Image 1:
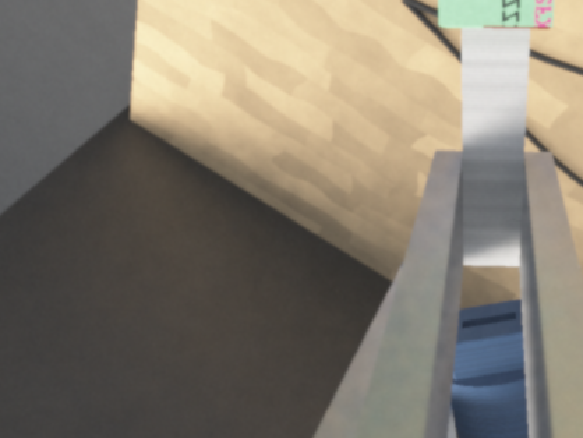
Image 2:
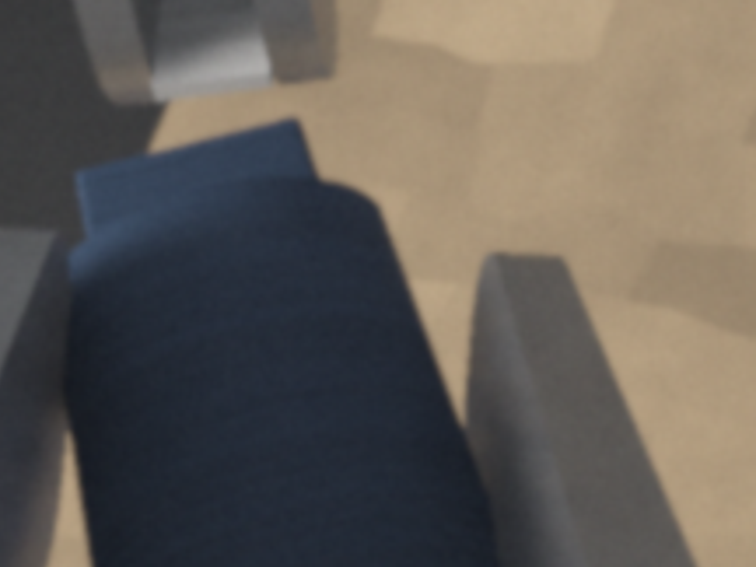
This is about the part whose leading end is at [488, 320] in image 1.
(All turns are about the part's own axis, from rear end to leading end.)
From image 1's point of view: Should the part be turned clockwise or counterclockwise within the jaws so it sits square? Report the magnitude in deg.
Counterclockwise, 11°

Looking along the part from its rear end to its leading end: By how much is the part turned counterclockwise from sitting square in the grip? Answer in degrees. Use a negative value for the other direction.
11

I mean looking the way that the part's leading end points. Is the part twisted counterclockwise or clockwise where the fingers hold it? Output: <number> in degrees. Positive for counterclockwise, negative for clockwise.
11

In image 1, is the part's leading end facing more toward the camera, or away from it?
Toward

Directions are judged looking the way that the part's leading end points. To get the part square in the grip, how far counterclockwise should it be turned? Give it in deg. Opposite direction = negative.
-11
